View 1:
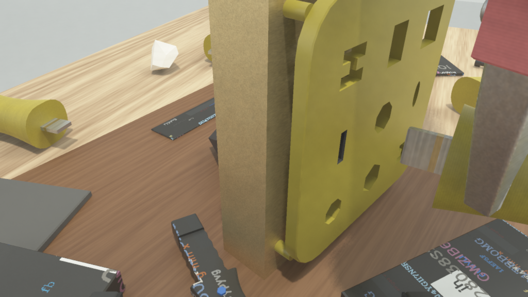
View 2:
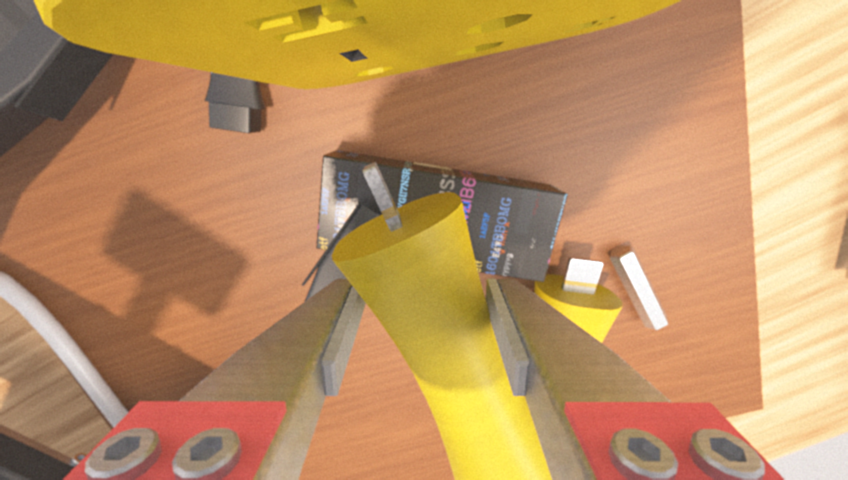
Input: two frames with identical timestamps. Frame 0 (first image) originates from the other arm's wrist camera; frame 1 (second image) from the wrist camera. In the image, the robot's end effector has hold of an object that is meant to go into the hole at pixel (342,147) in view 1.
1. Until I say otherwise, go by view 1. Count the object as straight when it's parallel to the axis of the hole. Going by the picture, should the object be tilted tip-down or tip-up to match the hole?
tip-up
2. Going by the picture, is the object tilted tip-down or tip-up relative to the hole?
tip-down
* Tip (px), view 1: [404, 144]
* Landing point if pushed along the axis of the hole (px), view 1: [345, 121]
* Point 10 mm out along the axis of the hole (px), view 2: [366, 105]
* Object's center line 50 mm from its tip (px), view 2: [461, 364]
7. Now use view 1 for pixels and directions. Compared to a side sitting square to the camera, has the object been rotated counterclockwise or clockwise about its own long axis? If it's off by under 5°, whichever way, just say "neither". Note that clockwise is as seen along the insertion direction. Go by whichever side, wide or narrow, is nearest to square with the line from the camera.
Counterclockwise
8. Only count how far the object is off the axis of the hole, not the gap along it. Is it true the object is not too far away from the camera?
Yes
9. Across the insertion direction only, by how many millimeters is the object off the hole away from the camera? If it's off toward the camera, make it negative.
-6 mm
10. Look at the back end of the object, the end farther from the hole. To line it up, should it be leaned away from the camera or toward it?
Toward it
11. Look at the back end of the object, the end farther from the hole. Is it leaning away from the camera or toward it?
Away
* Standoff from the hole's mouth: 22 mm
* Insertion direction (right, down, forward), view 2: [-0.19, -0.93, -0.30]
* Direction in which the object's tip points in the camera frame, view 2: [-0.39, -0.88, -0.27]
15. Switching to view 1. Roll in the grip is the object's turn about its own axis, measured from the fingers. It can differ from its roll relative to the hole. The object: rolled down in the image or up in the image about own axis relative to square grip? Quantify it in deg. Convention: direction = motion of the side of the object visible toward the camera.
Up, 7.0°
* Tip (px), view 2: [369, 166]
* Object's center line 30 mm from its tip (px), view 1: [514, 174]
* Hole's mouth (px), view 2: [354, 56]
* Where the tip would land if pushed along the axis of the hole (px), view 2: [340, 48]
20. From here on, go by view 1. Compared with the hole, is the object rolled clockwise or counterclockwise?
Clockwise
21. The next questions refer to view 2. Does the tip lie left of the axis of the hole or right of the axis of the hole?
Left
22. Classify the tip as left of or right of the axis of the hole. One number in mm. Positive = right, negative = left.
-2
